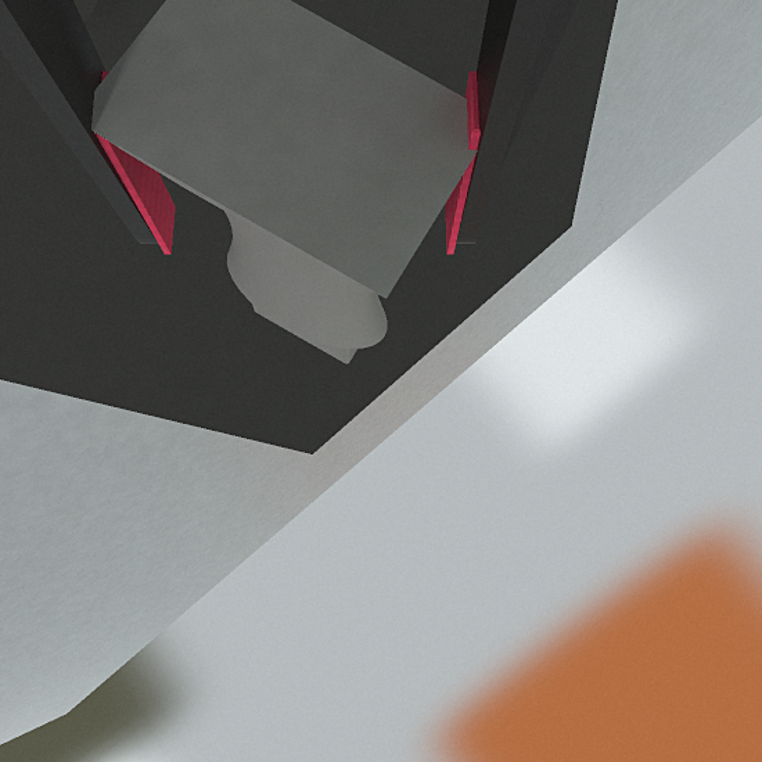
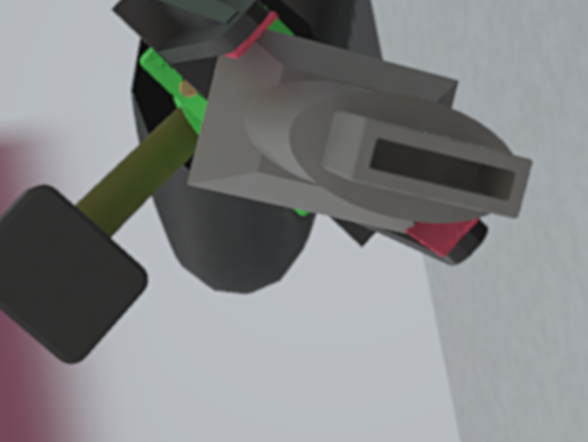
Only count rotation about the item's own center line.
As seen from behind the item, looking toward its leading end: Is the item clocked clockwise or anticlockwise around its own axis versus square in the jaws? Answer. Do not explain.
clockwise
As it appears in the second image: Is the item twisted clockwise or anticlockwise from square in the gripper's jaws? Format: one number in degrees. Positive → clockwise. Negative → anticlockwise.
-30
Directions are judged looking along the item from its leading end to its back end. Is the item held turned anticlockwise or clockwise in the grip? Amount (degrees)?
30 degrees anticlockwise
